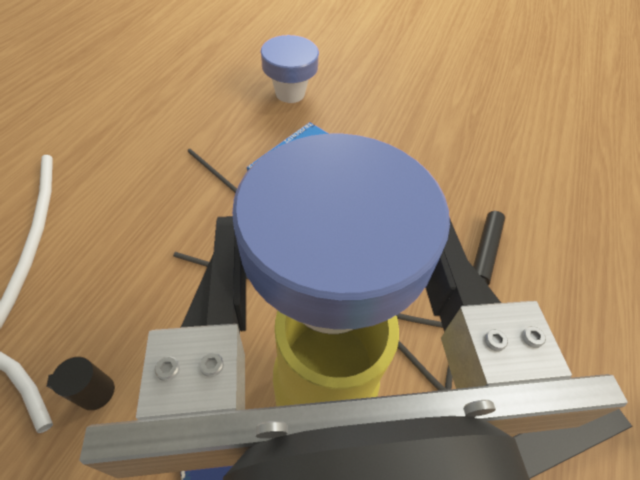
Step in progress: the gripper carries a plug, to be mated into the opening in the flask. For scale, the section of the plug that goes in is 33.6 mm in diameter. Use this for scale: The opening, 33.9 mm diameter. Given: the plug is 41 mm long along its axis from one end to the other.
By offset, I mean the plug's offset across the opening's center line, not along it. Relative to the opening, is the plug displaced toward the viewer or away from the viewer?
Away from the viewer
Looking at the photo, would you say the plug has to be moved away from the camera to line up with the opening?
No
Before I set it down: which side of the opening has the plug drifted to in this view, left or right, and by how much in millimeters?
Left, 3.4 millimeters
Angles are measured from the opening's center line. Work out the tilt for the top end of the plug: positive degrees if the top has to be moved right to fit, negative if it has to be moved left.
+1.6°
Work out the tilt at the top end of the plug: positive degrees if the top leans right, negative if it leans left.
-1.6°
